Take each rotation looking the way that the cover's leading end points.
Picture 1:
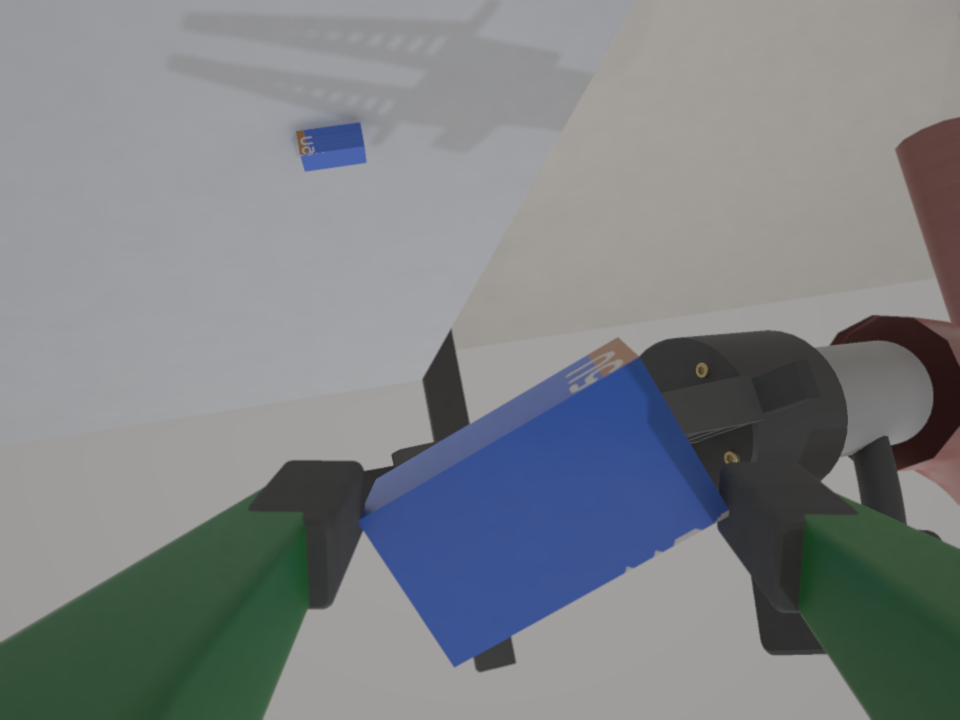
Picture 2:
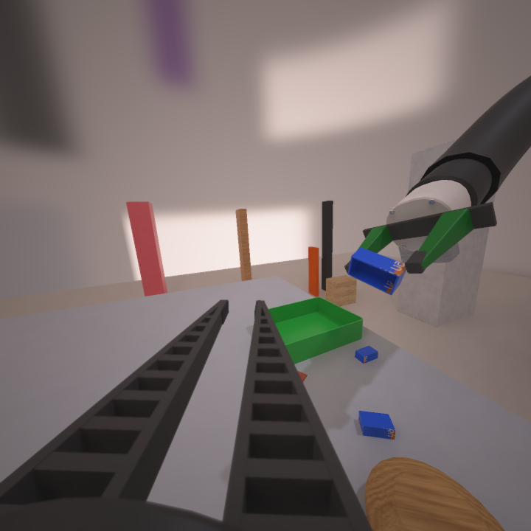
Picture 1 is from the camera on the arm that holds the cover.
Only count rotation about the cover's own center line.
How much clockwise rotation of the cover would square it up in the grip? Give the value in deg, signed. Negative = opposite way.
31
